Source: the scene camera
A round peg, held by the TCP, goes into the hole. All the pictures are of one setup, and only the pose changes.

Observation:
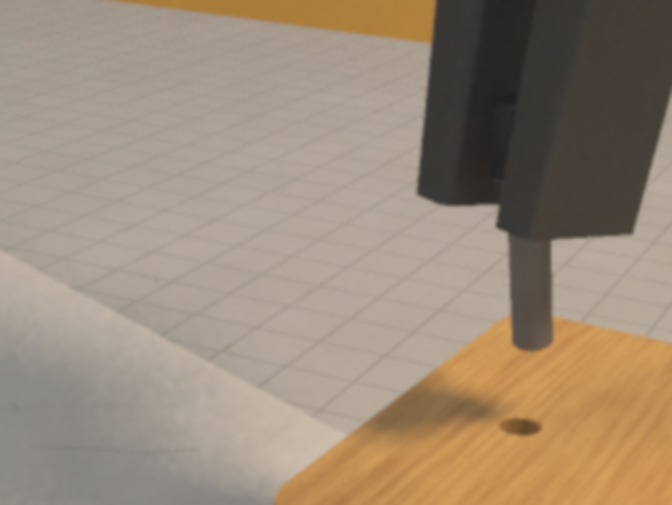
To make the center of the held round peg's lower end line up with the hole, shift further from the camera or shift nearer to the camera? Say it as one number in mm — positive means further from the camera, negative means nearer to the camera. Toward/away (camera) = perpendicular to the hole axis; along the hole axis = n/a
-1.3
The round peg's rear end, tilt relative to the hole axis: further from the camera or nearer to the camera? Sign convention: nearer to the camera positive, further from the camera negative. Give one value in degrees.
-1
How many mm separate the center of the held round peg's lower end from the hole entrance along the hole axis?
12.1 mm

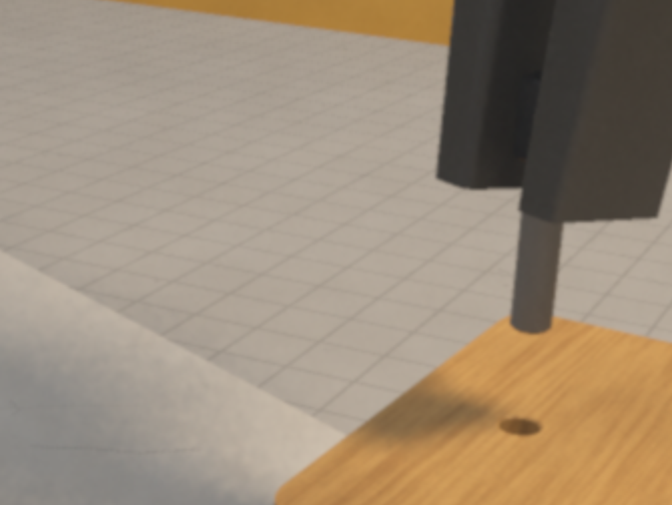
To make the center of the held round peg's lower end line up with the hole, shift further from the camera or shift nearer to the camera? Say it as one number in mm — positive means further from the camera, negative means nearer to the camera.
-0.1
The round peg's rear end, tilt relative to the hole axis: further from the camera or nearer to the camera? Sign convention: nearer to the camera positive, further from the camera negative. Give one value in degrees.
0
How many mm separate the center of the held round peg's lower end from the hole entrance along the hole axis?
15.2 mm

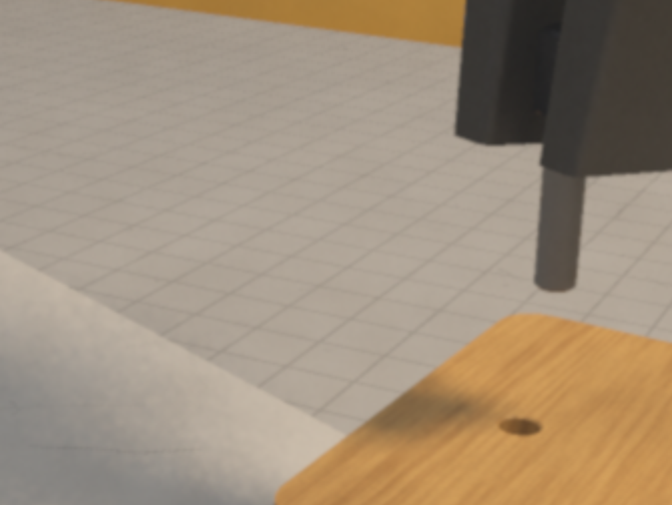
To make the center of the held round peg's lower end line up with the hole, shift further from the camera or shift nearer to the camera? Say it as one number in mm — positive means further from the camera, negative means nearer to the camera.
-0.7
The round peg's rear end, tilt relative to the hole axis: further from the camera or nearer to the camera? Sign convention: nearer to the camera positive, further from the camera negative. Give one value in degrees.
1
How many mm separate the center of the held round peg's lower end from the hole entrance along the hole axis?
21.3 mm

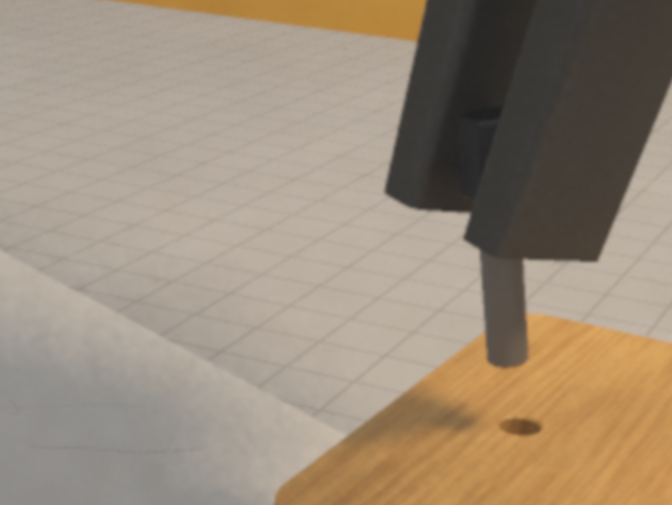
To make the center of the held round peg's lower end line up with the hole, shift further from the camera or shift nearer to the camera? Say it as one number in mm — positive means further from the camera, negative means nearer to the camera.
2.2
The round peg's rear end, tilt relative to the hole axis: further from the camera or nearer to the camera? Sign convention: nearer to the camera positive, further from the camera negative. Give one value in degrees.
0
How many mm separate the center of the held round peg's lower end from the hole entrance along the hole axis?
10.7 mm

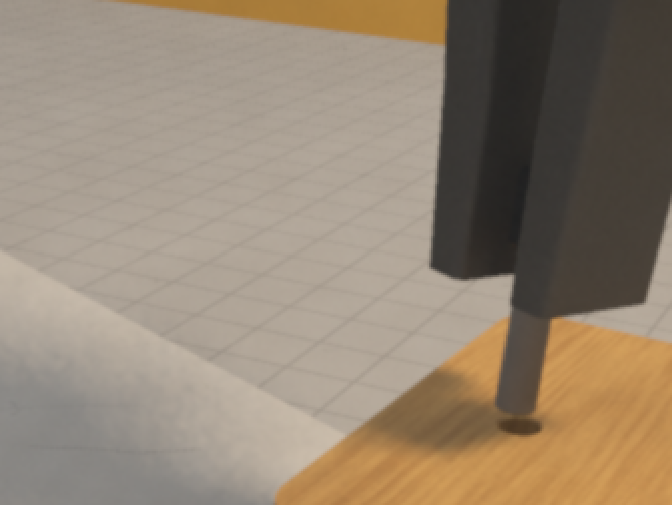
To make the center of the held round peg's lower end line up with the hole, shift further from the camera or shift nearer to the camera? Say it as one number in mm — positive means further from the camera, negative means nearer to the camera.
0.9
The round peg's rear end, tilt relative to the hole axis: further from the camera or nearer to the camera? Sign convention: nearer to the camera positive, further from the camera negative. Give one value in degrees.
-3
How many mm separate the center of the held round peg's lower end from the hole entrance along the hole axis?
3.0 mm

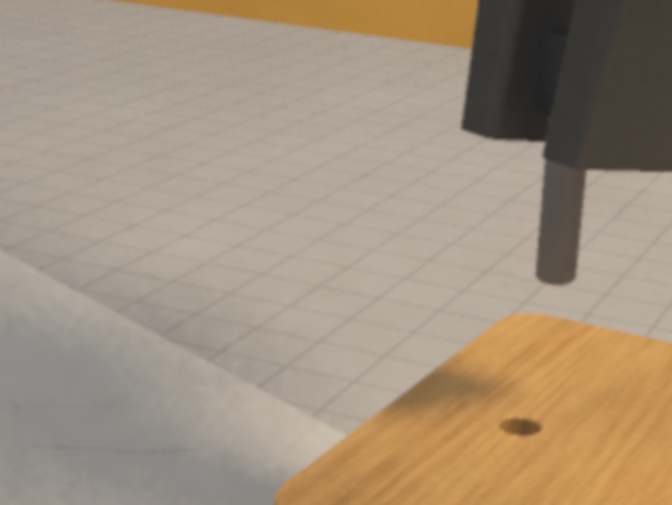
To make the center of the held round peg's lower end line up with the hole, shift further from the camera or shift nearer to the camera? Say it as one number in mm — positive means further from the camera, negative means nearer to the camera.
-8.6
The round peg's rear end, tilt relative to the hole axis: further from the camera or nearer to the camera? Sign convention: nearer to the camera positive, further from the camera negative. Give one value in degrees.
1
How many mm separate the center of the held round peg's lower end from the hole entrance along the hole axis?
19.5 mm

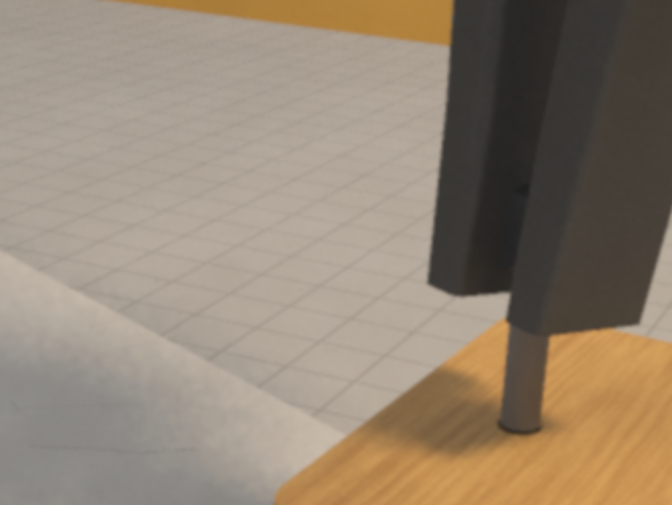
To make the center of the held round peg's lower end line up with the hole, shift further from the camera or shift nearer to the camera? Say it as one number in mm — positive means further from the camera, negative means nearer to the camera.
0.0
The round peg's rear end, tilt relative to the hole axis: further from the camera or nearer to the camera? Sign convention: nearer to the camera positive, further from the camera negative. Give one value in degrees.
0
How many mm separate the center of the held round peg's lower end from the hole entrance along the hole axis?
0.1 mm

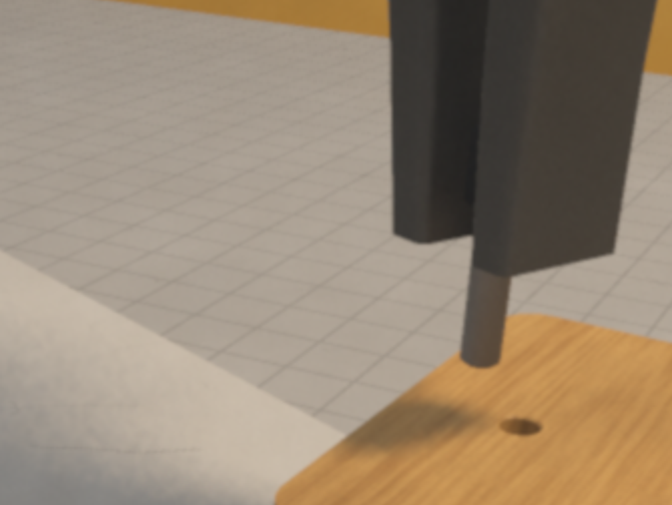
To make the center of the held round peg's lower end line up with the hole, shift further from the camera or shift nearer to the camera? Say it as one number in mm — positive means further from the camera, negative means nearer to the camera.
-1.0
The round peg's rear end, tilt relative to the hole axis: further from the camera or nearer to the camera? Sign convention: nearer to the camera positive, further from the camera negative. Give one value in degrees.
6
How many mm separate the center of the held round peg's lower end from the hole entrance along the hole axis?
9.2 mm
